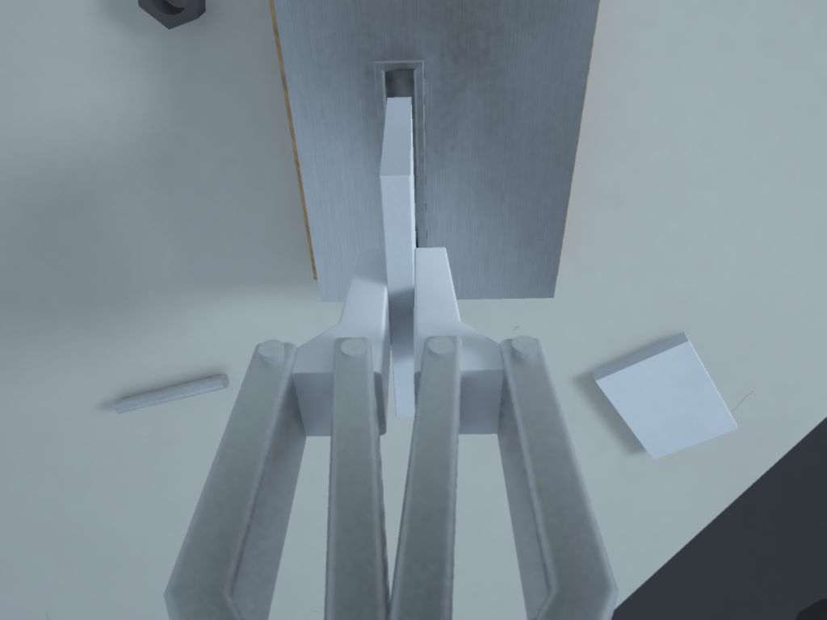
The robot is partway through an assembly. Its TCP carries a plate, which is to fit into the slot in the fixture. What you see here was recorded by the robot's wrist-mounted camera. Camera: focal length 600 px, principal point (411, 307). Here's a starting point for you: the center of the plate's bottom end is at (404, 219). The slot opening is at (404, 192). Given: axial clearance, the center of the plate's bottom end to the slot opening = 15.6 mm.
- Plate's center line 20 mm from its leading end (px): (403, 260)
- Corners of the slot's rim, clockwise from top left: (384, 72), (413, 71), (419, 285), (396, 286)
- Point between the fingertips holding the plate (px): (403, 279)
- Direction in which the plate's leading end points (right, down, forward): [0.00, -0.63, 0.78]
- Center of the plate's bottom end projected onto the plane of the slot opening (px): (405, 192)
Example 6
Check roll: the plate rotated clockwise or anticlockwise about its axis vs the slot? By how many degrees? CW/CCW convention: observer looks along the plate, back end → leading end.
0 degrees
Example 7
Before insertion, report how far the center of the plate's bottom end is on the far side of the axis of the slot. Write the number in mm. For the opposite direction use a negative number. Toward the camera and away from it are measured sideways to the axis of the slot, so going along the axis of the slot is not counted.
0.1
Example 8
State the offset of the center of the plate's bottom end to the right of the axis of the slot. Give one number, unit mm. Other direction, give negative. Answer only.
0.4
